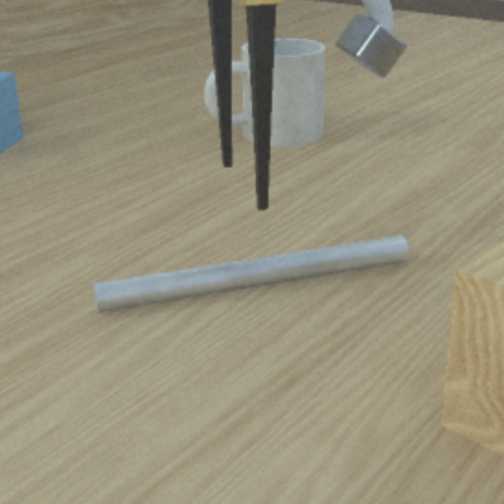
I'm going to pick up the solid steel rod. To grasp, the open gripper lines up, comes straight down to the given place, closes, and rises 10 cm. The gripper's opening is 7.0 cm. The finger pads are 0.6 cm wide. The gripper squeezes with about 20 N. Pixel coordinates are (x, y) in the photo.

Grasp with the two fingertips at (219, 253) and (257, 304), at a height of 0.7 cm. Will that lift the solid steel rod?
Yes.
